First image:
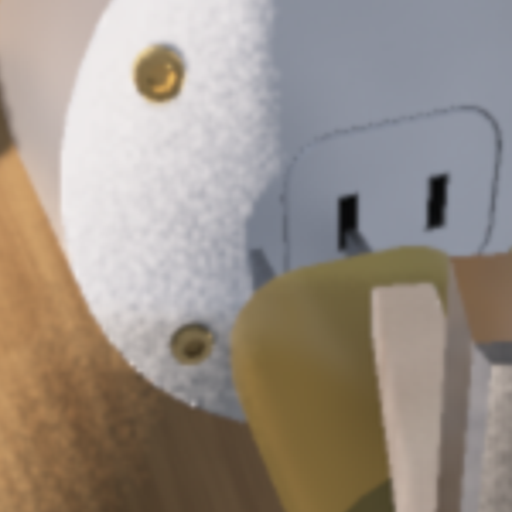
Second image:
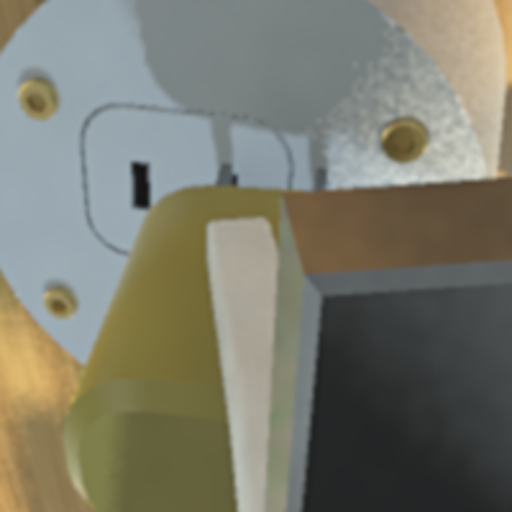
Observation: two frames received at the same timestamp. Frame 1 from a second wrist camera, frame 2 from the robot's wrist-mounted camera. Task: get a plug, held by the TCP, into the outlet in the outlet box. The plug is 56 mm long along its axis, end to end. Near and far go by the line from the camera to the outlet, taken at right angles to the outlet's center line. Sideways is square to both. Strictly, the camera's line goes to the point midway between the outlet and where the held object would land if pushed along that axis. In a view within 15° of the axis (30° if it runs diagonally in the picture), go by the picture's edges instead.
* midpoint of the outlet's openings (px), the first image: (393, 212)
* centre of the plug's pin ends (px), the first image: (304, 259)
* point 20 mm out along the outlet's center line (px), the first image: (467, 287)
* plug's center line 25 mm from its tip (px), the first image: (368, 368)
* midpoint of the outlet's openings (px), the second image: (183, 192)
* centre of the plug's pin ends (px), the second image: (273, 185)
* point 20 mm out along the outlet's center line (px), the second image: (140, 270)
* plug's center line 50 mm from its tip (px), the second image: (214, 442)
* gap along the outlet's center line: 0.8 mm
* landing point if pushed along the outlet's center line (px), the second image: (274, 182)
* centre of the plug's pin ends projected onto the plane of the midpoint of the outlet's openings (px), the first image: (301, 256)
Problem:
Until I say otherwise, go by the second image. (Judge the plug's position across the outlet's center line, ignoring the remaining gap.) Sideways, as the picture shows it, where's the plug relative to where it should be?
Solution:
Too far right
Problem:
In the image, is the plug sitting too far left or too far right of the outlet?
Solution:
Right
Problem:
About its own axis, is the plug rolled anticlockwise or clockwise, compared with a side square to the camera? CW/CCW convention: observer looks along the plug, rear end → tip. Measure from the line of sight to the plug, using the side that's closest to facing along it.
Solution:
anticlockwise
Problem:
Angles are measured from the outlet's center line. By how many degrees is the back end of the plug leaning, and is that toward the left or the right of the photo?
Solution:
5°, toward the right.
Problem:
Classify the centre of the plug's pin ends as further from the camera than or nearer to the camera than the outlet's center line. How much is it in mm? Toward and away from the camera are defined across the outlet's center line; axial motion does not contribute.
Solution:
nearer, 7.7 mm
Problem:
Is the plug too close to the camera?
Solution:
Yes.
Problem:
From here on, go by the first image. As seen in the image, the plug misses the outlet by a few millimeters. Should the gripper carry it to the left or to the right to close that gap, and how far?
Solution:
To the right, 12.4 mm
